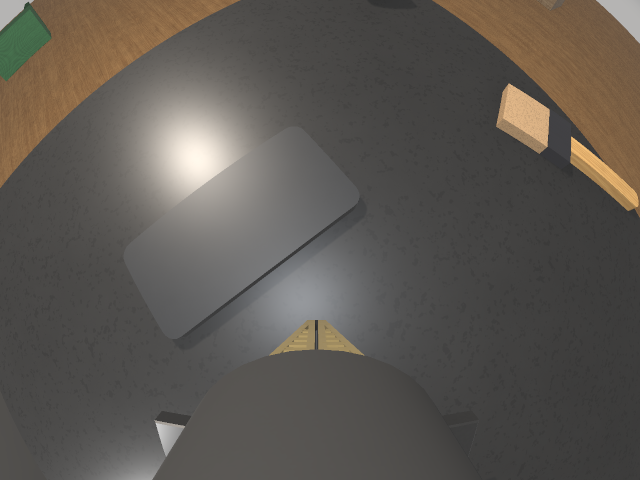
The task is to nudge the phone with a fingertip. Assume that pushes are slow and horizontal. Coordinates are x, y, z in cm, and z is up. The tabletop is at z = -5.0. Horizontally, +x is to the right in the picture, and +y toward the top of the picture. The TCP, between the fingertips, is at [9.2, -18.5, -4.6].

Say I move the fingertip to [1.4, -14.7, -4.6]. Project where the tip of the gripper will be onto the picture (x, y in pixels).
[187, 260]

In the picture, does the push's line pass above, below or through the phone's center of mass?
Below it

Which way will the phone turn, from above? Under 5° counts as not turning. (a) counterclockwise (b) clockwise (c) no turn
b
